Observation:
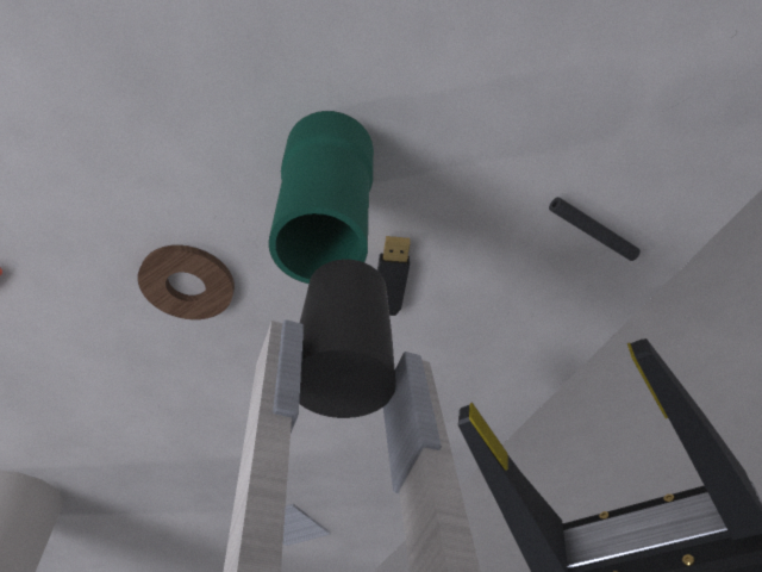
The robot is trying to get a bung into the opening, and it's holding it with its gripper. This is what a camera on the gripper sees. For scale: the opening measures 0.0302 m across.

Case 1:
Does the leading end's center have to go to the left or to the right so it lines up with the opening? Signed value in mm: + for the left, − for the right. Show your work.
Leading end at [347, 289], opening at [318, 248]
Gap along the axis ≈ 16.3 mm
Pushed straight in, it lands at [349, 258]
Its miss has a component of 31.8 px to the right
Scale that way ≈ 2.81 px/mm
Offset = 31.8 / 2.81 = 11.3 mm
=> 11.3
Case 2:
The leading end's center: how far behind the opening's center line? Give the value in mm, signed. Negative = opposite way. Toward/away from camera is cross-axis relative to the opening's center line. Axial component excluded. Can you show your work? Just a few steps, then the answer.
Leading end at [347, 289], opening at [318, 248]
Gap along the axis ≈ 16.3 mm
Pushed straight in, it lands at [349, 258]
Its miss has a component of 6.8 px away from the viewer
Scale that way ≈ 2.18 px/mm
Offset = 6.8 / 2.18 = 3.1 mm
=> 3.1
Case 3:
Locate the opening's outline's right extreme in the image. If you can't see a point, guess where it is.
[360, 252]
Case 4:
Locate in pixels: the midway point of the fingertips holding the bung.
[344, 362]
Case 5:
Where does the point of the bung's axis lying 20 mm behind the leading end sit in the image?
[345, 332]
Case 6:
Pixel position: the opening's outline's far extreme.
[316, 280]
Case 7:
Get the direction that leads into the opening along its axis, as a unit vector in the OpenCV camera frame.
[0.00, -0.67, 0.74]
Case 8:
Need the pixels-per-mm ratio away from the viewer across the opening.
2.2
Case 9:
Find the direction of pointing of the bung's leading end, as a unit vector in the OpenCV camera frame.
[0.00, -0.67, 0.74]
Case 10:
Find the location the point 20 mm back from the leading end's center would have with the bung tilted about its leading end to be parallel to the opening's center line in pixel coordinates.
[345, 332]
